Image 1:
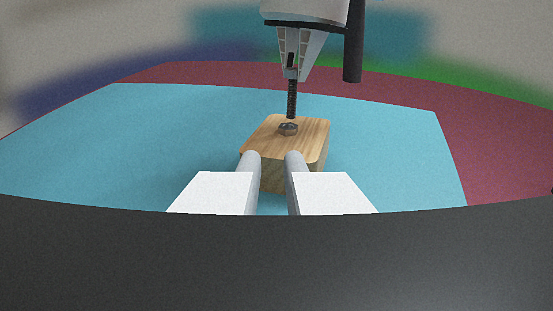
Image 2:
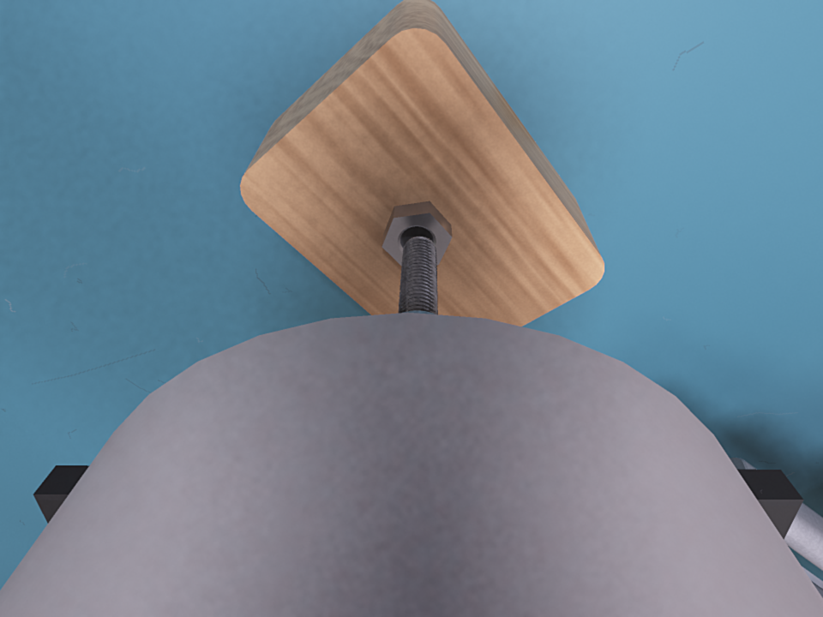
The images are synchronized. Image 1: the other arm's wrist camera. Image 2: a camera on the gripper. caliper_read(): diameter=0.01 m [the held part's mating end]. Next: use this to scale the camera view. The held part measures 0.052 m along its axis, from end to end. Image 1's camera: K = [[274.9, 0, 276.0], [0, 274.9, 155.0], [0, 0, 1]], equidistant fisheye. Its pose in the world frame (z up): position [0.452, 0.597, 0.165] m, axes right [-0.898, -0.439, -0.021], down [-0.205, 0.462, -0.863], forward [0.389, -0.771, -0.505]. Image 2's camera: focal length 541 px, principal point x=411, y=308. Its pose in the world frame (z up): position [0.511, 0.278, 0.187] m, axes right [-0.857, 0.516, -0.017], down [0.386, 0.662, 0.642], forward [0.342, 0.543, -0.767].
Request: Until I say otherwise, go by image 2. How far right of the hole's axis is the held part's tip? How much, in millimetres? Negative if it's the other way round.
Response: 1
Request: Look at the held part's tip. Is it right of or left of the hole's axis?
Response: right
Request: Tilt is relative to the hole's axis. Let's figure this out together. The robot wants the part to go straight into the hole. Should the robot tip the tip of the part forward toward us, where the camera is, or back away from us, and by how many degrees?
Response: Forward toward us, 4 degrees.
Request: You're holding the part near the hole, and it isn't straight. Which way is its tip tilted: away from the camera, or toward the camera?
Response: away
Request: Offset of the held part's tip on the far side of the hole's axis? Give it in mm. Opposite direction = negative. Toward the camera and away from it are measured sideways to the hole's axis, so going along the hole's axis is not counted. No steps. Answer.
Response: -3
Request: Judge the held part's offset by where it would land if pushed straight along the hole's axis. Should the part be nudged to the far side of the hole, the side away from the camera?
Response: Yes
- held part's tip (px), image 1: x=290, y=117
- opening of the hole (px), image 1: x=288, y=126
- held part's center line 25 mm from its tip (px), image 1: x=292, y=94
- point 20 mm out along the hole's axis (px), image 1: x=288, y=108
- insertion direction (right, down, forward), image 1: [0.02, 0.86, 0.50]
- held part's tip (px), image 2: x=419, y=250
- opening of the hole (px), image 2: x=416, y=242
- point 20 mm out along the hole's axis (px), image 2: x=416, y=281
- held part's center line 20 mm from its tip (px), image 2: x=418, y=288
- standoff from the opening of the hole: 9 mm
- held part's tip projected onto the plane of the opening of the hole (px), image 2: x=419, y=234
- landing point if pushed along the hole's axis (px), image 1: x=290, y=125
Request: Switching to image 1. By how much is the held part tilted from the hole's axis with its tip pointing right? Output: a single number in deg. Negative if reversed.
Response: -3
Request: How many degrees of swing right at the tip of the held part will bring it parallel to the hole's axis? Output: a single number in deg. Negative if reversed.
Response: 3
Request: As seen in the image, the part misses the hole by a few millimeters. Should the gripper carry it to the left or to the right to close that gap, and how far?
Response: To the left, 3 mm
